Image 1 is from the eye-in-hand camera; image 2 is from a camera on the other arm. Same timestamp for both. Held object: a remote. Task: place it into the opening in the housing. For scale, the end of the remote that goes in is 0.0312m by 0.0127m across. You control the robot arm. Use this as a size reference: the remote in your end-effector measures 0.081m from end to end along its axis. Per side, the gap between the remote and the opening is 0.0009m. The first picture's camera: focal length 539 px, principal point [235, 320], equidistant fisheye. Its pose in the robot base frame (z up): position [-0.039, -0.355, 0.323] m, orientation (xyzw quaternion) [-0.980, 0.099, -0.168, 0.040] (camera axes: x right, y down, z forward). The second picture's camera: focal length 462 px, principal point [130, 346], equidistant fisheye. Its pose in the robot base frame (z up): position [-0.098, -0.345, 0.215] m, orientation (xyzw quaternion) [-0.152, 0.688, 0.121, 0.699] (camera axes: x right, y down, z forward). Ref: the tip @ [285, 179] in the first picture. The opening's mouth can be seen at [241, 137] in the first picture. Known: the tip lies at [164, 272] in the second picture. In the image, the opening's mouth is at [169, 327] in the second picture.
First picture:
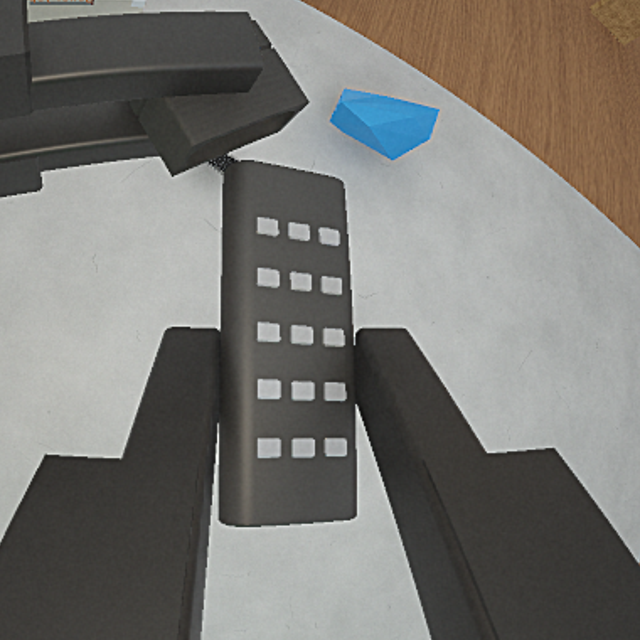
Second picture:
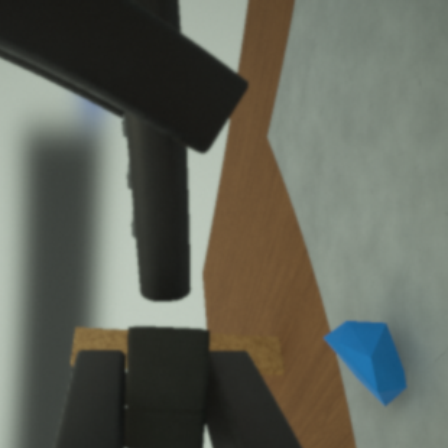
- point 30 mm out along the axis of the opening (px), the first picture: [302, 239]
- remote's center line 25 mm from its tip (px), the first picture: [287, 273]
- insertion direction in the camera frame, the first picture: [-0.50, -0.86, -0.06]
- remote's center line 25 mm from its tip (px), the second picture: [159, 182]
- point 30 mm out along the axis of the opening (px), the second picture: [173, 213]
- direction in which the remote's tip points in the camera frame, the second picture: [0.08, 0.79, 0.61]
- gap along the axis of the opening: 1.5 cm
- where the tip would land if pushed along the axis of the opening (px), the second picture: [162, 327]
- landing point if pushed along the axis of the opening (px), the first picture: [255, 130]
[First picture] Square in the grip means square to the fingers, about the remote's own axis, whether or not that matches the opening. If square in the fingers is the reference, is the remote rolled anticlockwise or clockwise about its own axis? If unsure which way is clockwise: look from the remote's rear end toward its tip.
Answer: clockwise
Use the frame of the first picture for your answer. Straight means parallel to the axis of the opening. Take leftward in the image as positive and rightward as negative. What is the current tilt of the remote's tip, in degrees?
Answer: -25.3°
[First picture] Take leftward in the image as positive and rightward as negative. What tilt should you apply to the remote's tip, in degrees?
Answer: 25.3°
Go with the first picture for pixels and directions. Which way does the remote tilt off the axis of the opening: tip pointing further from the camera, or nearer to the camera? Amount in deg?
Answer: 24.8 degrees further
